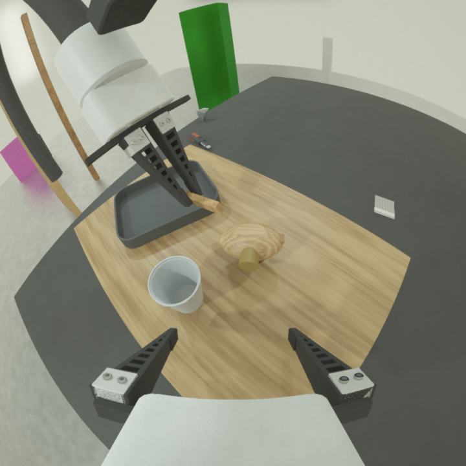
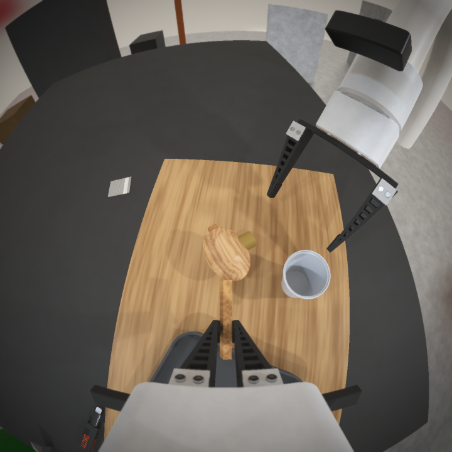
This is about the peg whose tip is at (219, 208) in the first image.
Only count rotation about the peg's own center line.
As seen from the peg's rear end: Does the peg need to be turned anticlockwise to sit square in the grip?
yes
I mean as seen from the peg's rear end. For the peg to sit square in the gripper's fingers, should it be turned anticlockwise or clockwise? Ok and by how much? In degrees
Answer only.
15° anticlockwise
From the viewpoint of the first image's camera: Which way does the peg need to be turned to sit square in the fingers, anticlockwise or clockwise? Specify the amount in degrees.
15° clockwise
